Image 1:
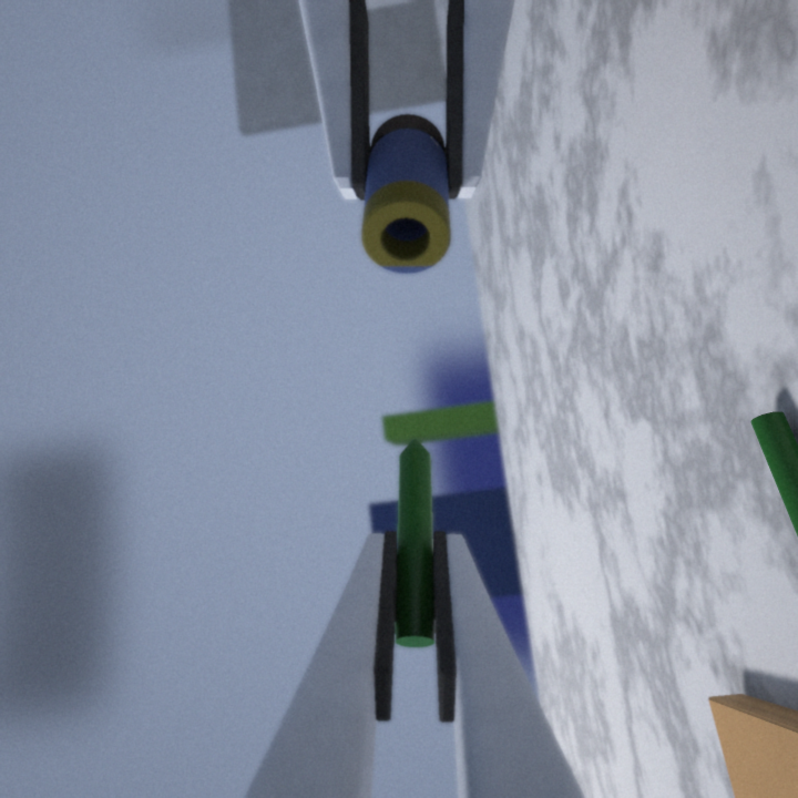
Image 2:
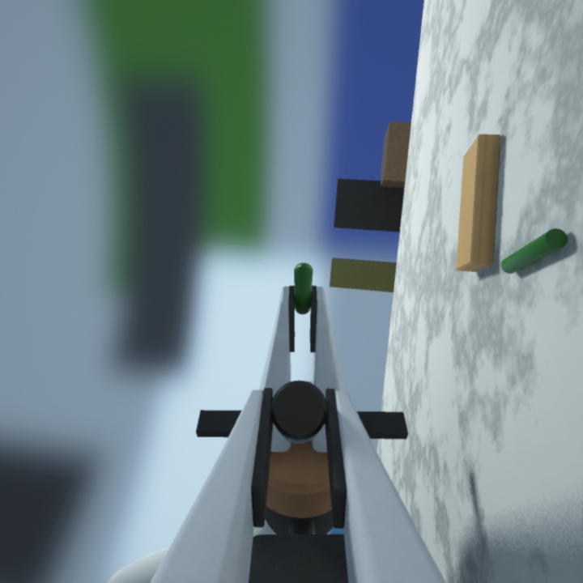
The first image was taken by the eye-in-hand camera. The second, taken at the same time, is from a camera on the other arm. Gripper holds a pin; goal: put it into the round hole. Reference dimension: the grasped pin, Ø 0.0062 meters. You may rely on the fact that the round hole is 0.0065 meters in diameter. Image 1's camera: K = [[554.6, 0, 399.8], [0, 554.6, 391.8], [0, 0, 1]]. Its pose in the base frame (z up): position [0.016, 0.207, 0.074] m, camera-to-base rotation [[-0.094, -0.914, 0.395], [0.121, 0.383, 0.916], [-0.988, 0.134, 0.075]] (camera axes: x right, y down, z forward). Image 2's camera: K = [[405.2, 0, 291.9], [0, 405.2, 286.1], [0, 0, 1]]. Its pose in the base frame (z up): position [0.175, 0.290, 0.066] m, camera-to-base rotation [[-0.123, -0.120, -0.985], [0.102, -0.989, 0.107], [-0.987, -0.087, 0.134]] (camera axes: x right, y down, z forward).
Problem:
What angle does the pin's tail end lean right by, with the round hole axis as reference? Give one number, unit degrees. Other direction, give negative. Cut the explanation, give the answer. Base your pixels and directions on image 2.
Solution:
0

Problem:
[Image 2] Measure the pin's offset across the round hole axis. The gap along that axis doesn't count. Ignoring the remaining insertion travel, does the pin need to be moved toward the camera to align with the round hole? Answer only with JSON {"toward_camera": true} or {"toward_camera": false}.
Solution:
{"toward_camera": true}

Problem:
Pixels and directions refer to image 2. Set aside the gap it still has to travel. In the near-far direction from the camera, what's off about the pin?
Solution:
It's too far from the camera.

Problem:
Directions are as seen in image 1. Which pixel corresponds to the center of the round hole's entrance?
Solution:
[406, 239]

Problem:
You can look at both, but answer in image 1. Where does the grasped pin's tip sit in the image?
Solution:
[415, 440]

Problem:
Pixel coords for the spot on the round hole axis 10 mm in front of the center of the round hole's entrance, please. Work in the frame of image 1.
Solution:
[405, 288]

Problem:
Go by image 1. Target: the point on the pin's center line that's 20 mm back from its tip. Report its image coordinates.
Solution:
[415, 536]

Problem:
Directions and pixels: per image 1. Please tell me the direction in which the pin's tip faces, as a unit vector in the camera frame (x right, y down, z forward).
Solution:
[0.02, -0.77, 0.63]

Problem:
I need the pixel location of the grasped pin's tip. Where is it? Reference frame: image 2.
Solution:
[303, 266]

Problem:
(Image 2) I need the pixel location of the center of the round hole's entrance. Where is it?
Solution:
[299, 419]

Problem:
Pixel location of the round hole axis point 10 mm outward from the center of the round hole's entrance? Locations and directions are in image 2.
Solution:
[299, 422]

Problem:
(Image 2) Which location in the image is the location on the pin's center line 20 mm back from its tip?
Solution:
[303, 290]

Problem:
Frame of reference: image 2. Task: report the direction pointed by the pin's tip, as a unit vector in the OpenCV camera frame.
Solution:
[-0.01, -0.39, -0.92]

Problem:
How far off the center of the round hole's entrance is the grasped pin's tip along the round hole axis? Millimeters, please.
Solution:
1 mm

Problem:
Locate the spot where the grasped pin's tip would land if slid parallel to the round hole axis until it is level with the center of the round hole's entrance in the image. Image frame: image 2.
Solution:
[303, 264]

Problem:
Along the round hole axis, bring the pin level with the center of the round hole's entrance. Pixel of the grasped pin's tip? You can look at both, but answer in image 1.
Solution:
[415, 435]
